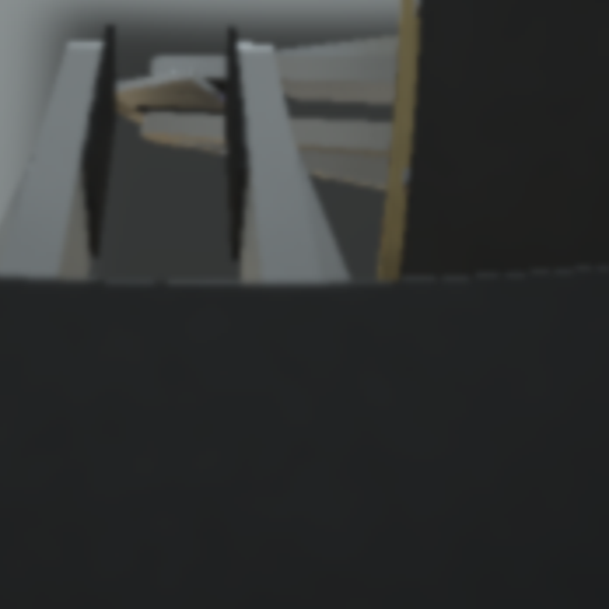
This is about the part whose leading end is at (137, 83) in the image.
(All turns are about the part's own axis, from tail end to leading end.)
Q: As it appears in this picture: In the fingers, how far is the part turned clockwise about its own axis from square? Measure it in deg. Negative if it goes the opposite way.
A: -13
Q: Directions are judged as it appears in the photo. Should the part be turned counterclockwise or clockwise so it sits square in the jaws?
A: Clockwise
